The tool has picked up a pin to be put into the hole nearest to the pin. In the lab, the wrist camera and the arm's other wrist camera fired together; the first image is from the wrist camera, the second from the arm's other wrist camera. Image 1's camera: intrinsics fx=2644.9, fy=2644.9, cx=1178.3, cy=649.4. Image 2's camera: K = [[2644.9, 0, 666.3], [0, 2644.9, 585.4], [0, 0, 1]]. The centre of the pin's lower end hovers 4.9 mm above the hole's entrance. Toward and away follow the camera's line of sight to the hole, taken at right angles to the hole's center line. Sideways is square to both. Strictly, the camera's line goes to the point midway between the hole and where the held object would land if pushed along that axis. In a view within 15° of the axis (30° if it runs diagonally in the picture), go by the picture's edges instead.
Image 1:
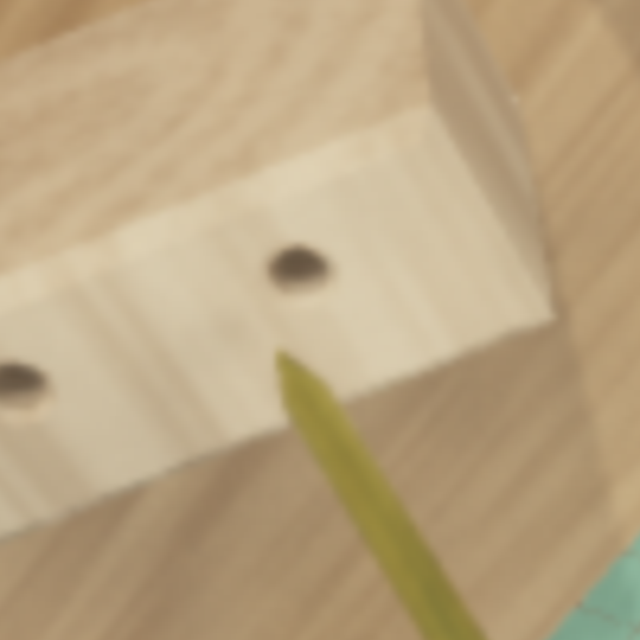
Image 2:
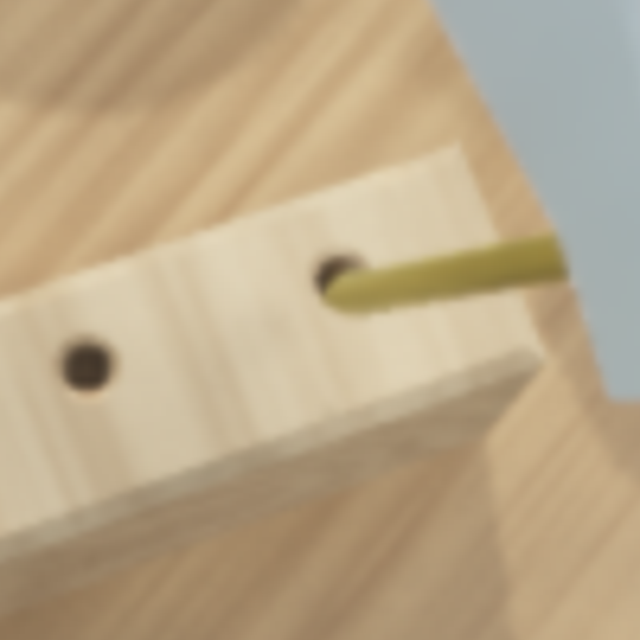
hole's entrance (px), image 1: [299, 277]
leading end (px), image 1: [277, 350]
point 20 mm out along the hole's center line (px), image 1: [305, 424]
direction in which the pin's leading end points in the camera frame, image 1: [-0.55, -0.67, 0.50]
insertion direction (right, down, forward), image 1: [-0.26, -0.64, 0.72]
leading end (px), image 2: [322, 300]
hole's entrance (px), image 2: [340, 278]
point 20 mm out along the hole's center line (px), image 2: [365, 219]
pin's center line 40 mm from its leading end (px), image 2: [543, 259]
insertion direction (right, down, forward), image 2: [-0.22, 0.14, 0.96]
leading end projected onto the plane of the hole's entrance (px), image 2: [317, 313]
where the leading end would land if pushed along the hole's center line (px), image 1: [276, 315]
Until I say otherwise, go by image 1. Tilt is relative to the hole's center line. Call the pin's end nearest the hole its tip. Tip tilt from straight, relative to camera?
6° toward the camera.
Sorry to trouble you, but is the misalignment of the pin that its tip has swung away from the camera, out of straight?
No
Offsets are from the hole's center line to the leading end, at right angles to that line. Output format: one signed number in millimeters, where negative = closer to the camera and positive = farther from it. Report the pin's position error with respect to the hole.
3.6
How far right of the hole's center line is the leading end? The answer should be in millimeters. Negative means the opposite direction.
-1.8
